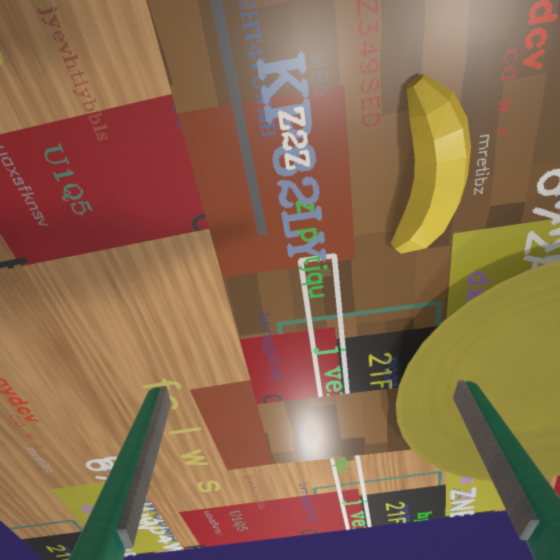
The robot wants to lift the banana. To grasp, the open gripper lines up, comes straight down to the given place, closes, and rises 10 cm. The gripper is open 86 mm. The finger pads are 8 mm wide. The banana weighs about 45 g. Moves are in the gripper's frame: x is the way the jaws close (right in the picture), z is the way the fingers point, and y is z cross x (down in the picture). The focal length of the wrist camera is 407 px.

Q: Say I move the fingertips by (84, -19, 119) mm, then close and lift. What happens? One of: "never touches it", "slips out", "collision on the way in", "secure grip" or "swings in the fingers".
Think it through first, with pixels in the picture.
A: Open fingertips: (373, 190) and (536, 187)
Their height above the table: 34 mm
Way in: clear.
Between the pads: nothing. They close 8 mm short of it.
Answer: never touches it
